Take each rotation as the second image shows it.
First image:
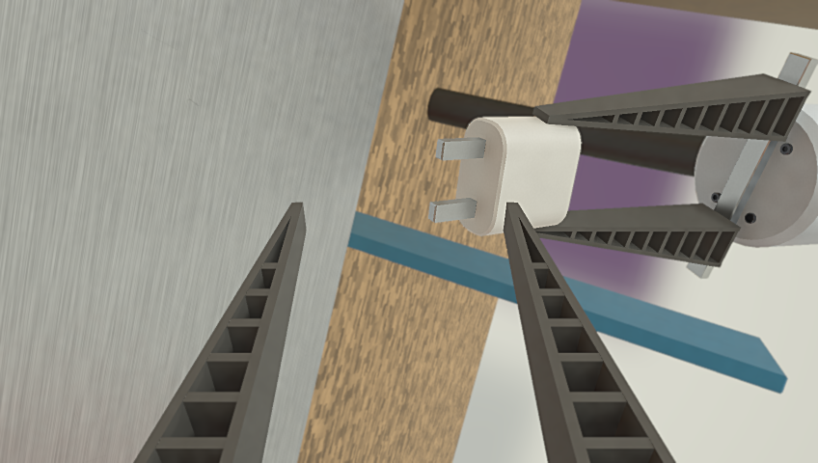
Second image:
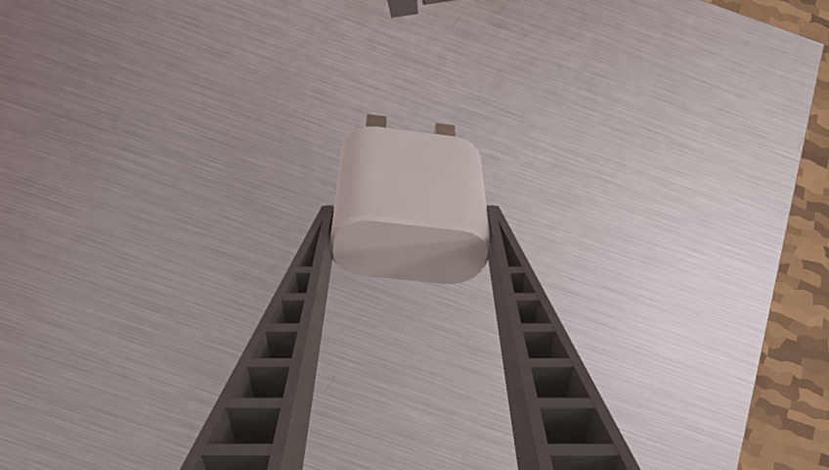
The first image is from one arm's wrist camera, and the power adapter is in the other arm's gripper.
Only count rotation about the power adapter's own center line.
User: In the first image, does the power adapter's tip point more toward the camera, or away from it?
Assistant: Toward

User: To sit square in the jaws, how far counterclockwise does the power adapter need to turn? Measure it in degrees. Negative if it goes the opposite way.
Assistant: 9.0

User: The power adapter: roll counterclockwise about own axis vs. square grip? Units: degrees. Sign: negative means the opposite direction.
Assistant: -9.0
